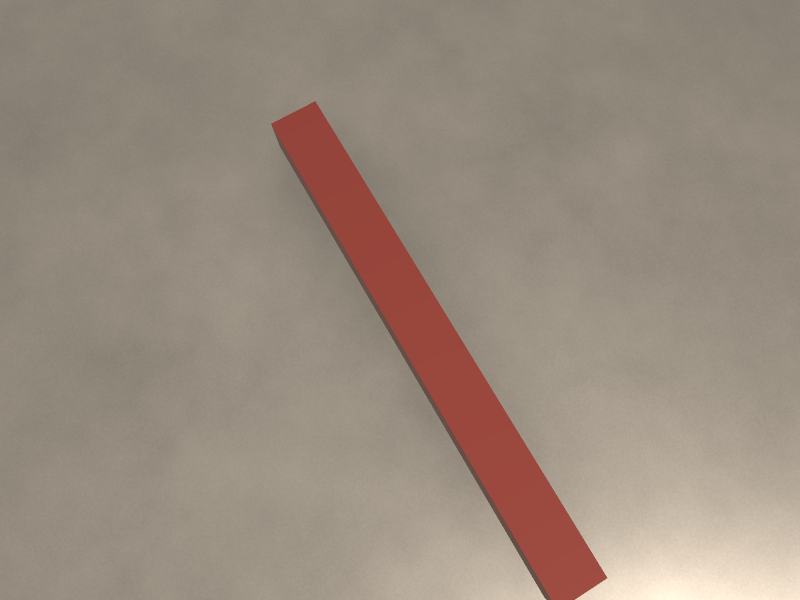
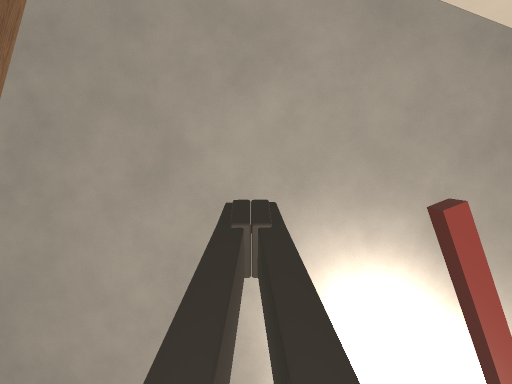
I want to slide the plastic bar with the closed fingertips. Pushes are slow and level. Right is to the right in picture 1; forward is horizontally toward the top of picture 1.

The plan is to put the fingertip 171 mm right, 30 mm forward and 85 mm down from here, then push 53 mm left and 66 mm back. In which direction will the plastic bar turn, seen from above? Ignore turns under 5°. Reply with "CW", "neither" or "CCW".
CCW
